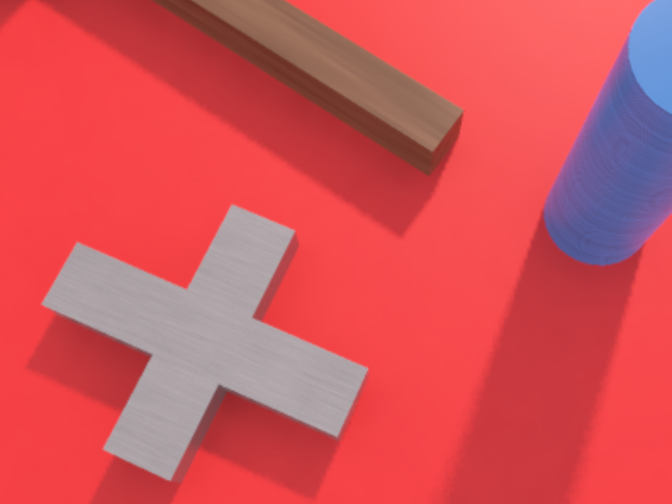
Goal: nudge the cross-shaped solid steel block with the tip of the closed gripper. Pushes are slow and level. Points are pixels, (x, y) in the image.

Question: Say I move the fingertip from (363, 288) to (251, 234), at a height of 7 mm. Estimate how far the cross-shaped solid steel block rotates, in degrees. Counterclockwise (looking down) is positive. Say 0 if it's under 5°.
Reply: 21

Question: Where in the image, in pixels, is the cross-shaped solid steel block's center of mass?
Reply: (207, 341)

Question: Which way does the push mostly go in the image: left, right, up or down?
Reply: left
